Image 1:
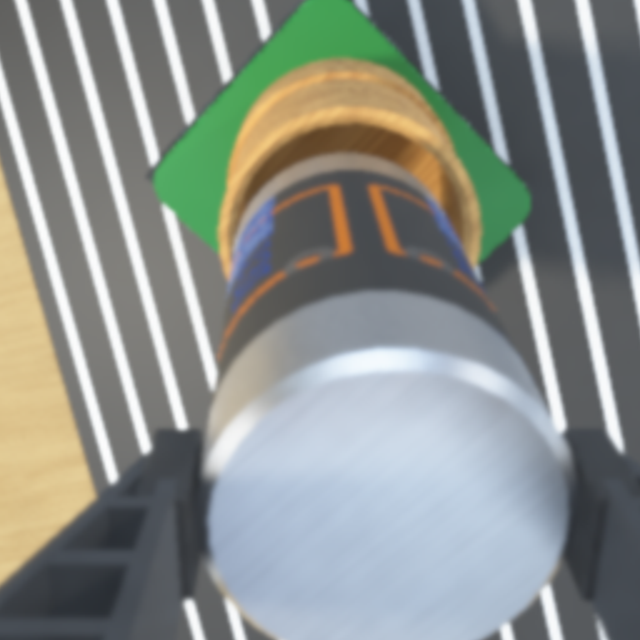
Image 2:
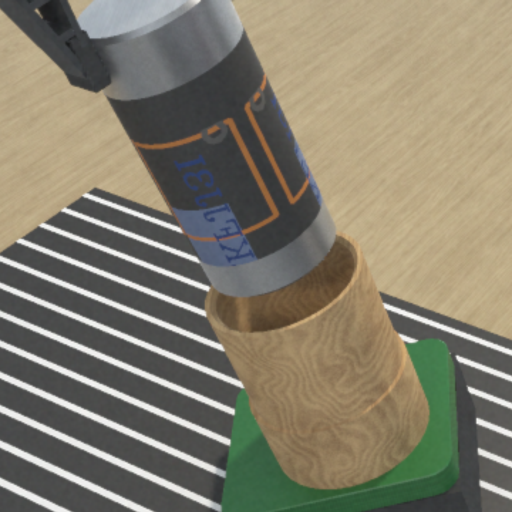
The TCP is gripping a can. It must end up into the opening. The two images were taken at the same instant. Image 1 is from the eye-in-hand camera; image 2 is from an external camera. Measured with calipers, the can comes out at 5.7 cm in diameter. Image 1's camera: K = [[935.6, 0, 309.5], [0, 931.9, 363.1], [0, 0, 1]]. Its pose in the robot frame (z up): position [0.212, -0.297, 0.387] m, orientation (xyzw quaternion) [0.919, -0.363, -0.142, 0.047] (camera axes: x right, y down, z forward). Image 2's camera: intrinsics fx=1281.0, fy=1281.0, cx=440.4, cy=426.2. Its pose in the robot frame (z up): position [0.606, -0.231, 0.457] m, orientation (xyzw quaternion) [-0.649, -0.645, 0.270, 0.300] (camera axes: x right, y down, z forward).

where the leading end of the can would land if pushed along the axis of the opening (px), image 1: [341, 247]

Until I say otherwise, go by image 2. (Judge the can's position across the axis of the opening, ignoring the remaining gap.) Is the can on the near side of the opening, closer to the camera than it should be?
No

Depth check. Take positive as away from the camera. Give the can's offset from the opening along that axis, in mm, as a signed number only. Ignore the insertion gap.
+3

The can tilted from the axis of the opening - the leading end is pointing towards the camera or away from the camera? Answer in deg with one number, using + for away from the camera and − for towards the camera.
-0.9
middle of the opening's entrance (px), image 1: [349, 240]
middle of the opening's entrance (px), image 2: [283, 280]
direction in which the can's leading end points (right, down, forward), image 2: [0.32, 0.70, 0.64]
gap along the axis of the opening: 11 mm

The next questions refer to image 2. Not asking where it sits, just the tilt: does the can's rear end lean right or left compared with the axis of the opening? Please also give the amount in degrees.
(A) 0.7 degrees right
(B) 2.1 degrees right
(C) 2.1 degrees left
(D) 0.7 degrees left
C

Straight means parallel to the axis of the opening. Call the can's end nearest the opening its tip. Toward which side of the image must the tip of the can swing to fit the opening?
Left
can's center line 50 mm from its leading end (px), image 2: [223, 155]
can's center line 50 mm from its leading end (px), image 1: [356, 339]
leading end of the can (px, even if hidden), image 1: [343, 260]
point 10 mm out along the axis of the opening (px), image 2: [274, 261]
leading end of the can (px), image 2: [274, 255]
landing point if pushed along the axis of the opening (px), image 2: [283, 276]

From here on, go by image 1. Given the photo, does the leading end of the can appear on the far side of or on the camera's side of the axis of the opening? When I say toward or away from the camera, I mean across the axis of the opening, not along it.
far side

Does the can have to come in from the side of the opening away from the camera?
Yes
